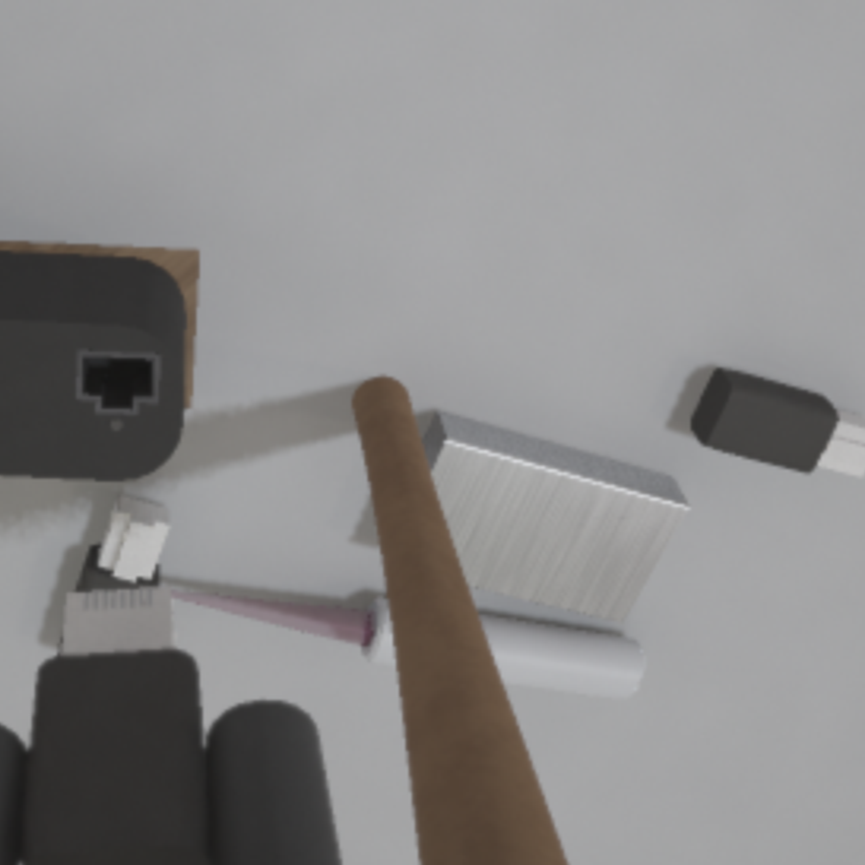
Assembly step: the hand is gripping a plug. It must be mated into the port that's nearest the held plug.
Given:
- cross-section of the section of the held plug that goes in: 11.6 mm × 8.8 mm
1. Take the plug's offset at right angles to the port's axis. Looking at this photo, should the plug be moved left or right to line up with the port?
It should be moved left.
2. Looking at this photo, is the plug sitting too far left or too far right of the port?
It's sitting too far right.
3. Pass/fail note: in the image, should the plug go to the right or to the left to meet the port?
To the left
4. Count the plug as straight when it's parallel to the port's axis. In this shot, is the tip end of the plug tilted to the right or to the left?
It's tilted to the left.
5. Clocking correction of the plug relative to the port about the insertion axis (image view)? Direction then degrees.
CW 6 deg
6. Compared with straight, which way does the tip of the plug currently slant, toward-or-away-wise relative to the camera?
Toward the camera
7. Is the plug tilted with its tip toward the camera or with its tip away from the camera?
It's tilted 3° with its tip toward the camera.
